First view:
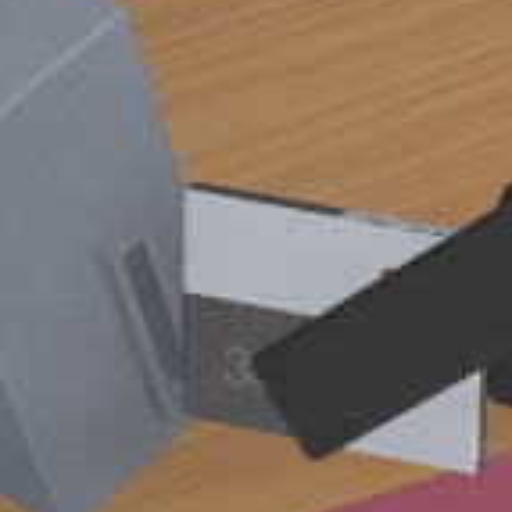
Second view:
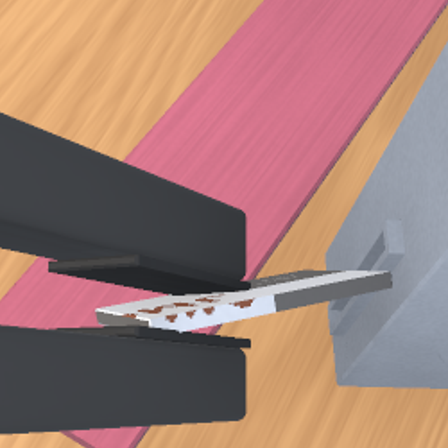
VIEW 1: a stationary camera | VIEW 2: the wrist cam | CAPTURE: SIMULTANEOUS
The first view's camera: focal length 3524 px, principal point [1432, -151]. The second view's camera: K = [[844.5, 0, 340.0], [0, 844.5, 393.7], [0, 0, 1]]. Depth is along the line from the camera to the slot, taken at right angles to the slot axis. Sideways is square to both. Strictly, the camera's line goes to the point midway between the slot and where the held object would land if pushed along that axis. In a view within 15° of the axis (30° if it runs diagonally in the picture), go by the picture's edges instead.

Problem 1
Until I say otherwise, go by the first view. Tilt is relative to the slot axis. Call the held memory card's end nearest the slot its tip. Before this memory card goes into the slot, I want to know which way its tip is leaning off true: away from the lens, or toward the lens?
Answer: Toward the lens
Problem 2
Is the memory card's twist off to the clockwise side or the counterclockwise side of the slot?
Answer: clockwise
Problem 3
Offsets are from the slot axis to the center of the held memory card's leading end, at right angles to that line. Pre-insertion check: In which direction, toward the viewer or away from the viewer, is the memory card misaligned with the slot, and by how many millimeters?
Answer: Toward the viewer, 3.4 mm
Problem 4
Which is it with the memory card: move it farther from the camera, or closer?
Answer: Move it farther from the camera, 3.4 mm.
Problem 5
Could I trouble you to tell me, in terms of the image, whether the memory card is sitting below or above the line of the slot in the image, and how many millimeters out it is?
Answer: Above, 3.6 mm
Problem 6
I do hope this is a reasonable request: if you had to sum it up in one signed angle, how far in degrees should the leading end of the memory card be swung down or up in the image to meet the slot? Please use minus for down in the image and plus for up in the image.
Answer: +17°
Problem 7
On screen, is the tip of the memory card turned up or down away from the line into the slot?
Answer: down
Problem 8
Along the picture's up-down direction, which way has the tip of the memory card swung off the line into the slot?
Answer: Downward
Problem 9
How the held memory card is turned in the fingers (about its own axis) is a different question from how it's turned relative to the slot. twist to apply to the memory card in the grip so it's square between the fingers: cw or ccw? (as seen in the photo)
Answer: ccw
